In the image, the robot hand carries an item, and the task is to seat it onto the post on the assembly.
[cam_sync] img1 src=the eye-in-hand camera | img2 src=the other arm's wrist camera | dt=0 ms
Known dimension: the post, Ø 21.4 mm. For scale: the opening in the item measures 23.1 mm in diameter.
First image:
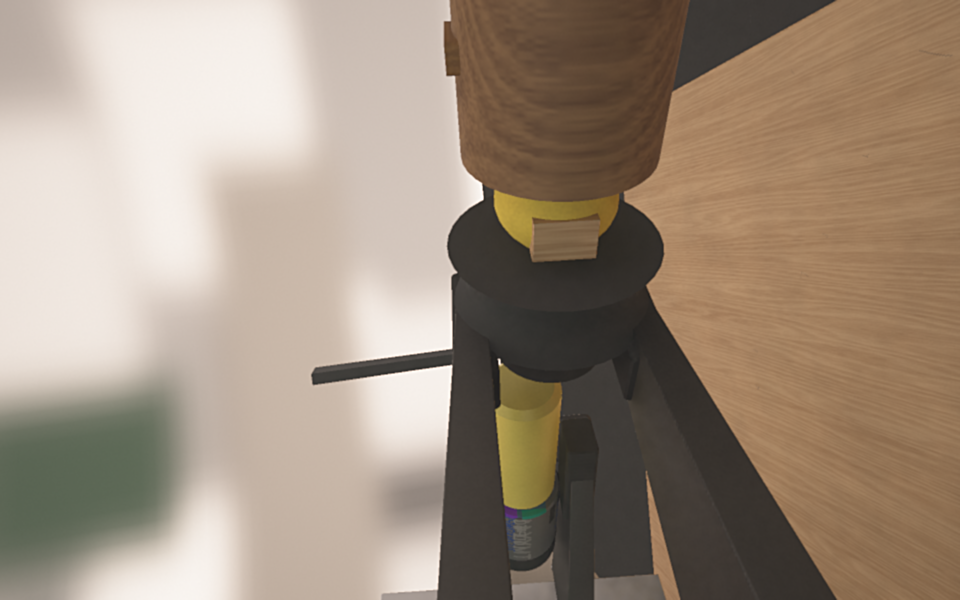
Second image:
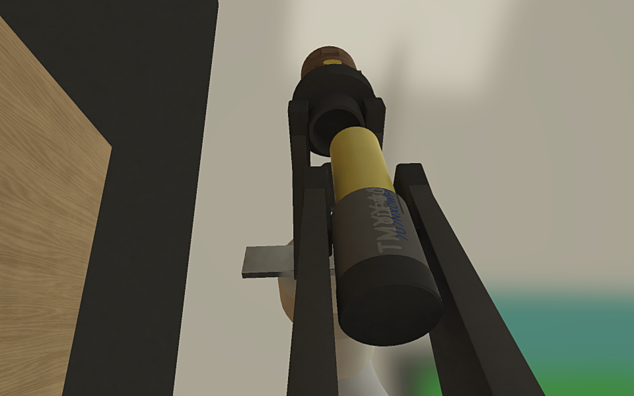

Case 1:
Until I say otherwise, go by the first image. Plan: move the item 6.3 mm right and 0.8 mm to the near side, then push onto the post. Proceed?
Not yet. That move goes the wrong way. Move the item 6.3 mm left and 0.8 mm to the near side. Then guide it straight on.
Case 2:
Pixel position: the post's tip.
[522, 384]
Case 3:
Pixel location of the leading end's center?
[547, 342]
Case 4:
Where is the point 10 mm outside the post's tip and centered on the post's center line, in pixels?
[522, 358]
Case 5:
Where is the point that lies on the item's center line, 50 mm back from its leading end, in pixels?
[557, 157]
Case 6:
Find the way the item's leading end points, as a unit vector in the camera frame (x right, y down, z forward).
[0.04, 0.75, 0.66]
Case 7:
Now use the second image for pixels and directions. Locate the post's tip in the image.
[353, 147]
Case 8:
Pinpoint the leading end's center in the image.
[337, 132]
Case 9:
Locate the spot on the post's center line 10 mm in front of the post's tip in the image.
[351, 136]
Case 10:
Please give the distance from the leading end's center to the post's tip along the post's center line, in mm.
15.6 mm
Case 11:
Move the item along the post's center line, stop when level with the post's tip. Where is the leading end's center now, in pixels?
[339, 147]
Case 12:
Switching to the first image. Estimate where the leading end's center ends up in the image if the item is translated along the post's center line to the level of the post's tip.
[545, 383]
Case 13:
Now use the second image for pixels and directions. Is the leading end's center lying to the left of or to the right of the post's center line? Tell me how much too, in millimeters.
Left, 6.2 mm
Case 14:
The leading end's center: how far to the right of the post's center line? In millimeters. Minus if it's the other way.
-6.2
